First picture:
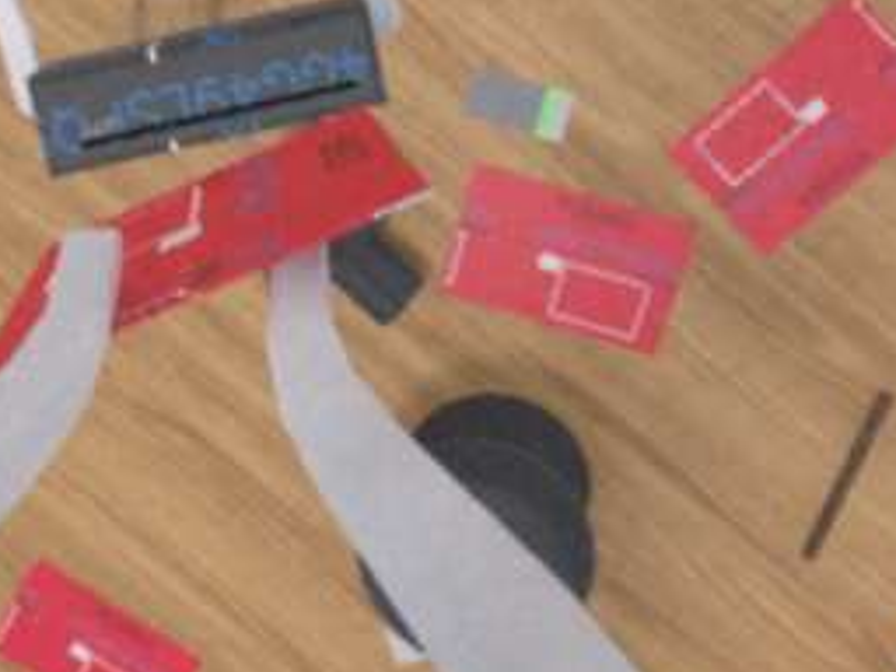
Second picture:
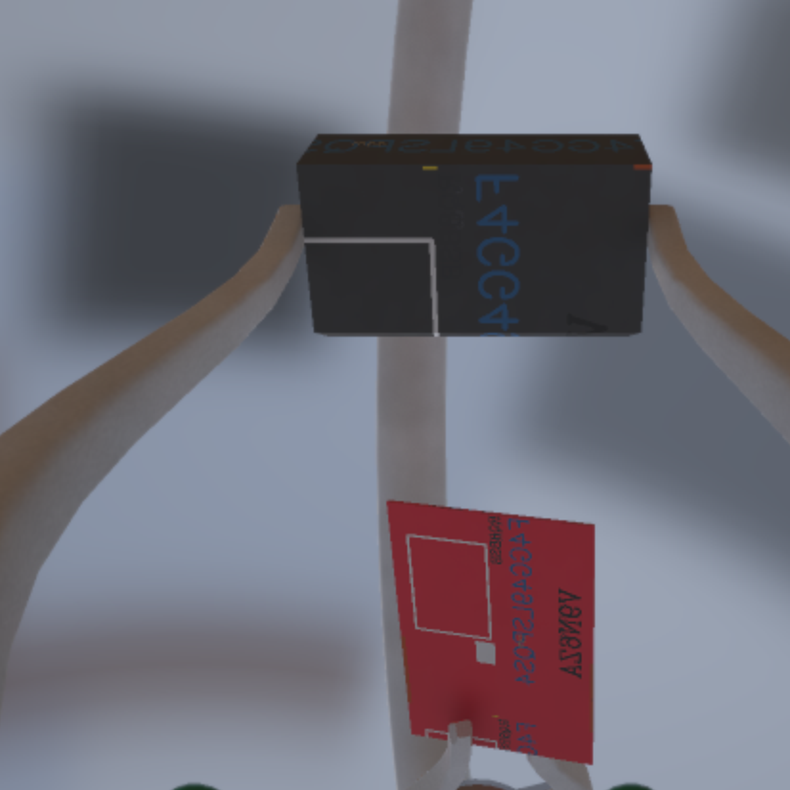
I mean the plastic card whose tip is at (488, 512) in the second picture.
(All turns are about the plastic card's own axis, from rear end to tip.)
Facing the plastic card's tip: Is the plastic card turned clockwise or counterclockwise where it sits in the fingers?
clockwise
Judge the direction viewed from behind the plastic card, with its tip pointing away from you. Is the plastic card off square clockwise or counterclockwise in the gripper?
counterclockwise
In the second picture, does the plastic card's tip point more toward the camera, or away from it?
toward
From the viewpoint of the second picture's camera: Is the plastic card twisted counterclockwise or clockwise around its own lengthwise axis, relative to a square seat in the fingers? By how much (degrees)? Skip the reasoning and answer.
clockwise, 26 degrees
